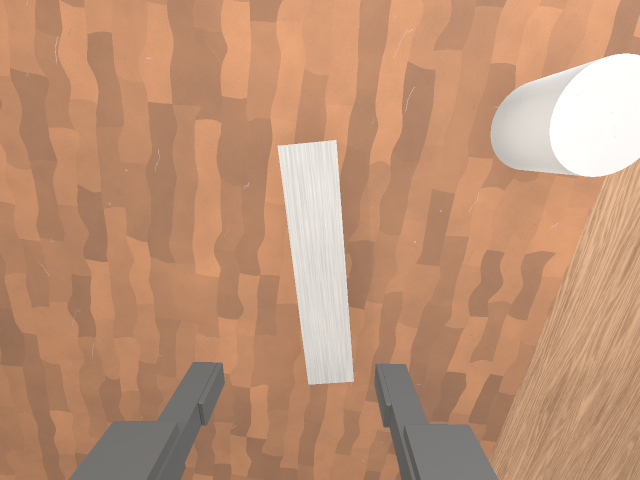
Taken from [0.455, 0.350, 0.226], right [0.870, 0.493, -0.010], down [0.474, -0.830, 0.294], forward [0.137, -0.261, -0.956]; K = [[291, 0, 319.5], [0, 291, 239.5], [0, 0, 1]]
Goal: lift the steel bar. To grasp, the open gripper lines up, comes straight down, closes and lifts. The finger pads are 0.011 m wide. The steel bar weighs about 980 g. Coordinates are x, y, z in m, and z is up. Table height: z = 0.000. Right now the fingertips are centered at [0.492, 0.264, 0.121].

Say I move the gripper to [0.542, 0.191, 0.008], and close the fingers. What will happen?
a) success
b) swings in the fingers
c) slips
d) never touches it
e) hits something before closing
b

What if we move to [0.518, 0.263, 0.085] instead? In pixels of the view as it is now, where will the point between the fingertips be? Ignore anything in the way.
[344, 346]

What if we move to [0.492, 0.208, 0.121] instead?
[245, 453]
